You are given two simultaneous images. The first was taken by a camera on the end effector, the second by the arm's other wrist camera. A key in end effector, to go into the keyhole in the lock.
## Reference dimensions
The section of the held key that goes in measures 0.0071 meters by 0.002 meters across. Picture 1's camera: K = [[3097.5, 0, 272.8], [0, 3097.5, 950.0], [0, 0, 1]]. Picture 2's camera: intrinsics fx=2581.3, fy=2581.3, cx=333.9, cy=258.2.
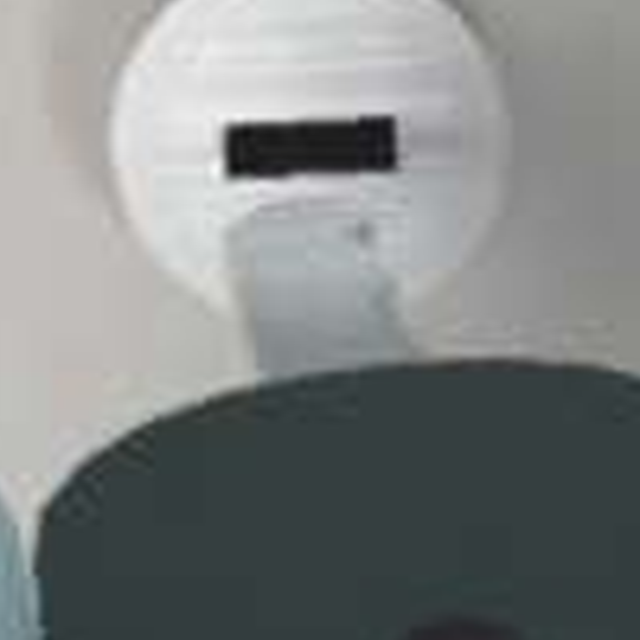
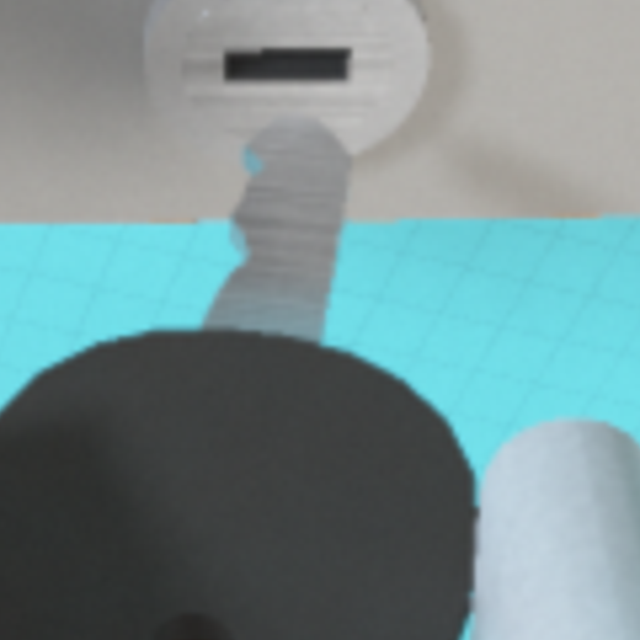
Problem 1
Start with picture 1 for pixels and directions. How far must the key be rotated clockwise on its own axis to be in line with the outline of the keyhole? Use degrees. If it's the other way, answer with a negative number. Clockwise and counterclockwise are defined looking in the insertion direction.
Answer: 0
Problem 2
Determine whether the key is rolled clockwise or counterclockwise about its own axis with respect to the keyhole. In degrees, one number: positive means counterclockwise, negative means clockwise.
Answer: 0
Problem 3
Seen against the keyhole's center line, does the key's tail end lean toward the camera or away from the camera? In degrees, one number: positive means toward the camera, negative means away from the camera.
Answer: 3
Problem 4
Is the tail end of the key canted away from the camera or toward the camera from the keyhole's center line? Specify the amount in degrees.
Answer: Toward, 3 degrees
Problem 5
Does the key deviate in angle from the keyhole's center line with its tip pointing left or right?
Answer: Left
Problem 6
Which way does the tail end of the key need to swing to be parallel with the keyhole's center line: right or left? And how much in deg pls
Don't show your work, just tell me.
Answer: Left, 10 degrees
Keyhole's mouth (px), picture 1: (310, 147)
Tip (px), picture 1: (295, 217)
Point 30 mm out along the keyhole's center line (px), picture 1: (276, 479)
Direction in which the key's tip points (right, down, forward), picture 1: [-0.13, -0.58, 0.81]
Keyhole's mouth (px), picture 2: (287, 65)
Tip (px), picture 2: (299, 127)
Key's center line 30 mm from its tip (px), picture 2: (221, 518)
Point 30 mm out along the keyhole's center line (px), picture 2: (315, 431)
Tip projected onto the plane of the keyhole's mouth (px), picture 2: (293, 59)
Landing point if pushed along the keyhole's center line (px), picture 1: (301, 157)
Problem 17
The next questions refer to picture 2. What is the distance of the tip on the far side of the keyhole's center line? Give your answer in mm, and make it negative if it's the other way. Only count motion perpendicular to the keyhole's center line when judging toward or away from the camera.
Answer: 0
